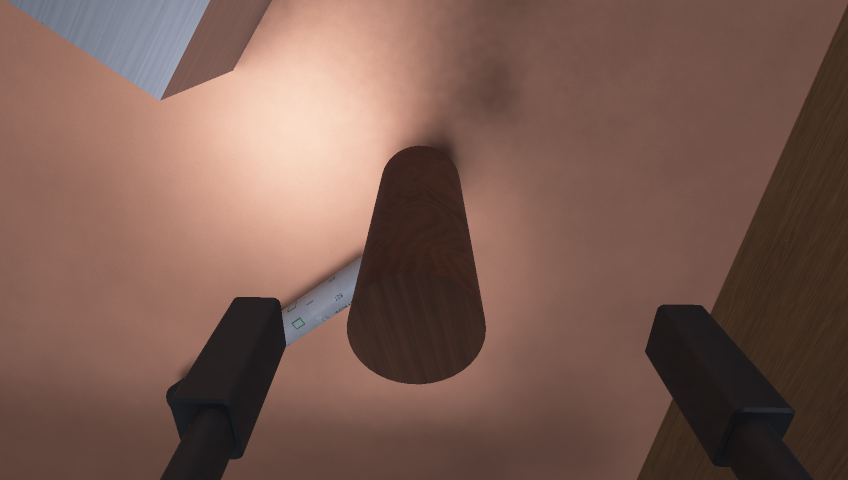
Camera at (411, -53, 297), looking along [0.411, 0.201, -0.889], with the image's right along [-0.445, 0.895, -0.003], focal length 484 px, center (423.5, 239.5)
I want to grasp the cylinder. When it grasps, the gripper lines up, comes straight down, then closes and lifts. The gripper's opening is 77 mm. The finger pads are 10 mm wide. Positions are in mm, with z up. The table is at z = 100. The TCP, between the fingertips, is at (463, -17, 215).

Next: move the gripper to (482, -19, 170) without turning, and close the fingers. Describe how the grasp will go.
It's held firmly, and lifts cleanly.
